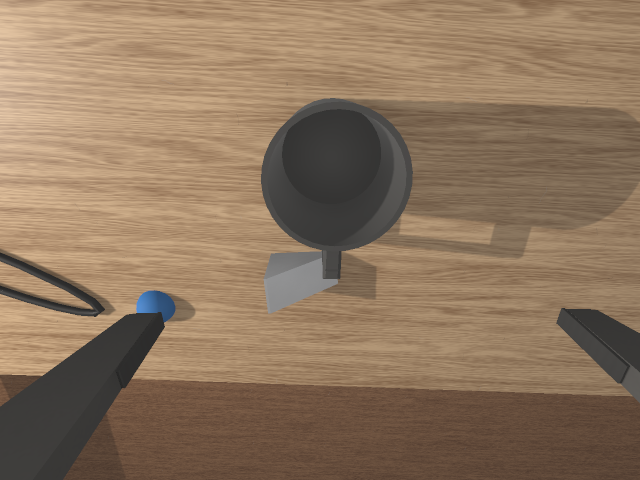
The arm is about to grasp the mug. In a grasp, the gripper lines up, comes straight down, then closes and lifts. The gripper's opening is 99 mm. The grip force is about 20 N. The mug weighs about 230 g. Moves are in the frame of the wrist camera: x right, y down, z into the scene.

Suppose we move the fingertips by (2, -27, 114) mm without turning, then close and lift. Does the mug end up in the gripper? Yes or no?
No

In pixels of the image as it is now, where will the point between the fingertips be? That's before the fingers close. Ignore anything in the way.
(341, 227)

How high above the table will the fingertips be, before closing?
85 mm
